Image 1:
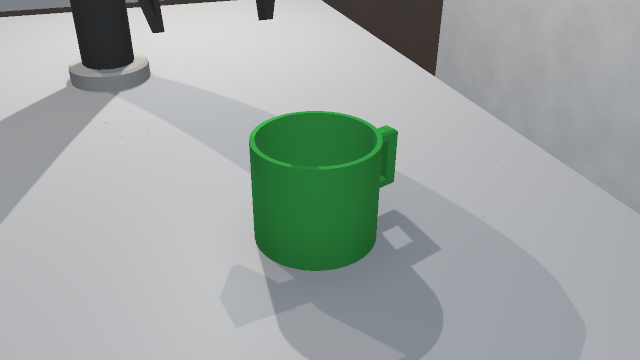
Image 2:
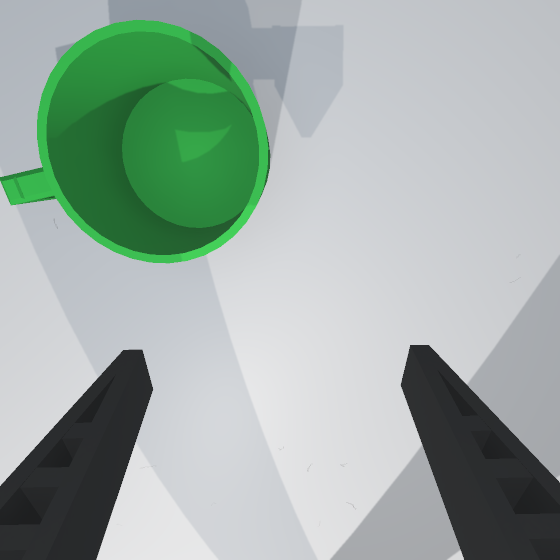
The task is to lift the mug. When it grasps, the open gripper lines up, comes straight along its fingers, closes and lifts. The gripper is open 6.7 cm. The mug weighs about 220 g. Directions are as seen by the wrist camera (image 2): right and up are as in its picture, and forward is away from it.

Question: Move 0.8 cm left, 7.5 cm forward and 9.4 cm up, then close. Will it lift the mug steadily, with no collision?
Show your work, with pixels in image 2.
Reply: Open fingertips: (187, 127) and (332, 125)
Their height above the table: 4.3 cm
Way in: clear.
The fingers overlap it by 3.7 cm from their tips.
Width at the pads: 0.7 cm
Once gripped, the pads press on it about 10° from head-on.
Weight: about 220 g
Center of mass: (171, 158)
The pads can hold that.
Answer: Yes.

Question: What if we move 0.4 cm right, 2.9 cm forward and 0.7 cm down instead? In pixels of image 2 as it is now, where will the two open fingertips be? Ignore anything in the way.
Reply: (191, 369) and (388, 366)

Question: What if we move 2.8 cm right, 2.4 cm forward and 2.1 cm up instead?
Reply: (261, 288) and (466, 285)

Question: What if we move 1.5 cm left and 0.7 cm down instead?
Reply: (91, 396) and (349, 391)

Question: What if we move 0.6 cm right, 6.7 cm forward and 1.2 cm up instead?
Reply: (215, 305) and (366, 303)

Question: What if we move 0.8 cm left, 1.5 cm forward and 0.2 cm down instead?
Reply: (139, 366) and (363, 362)

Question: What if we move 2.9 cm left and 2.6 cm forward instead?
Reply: (88, 350) and (290, 347)

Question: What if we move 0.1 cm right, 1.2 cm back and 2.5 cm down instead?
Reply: (133, 495) and (427, 489)
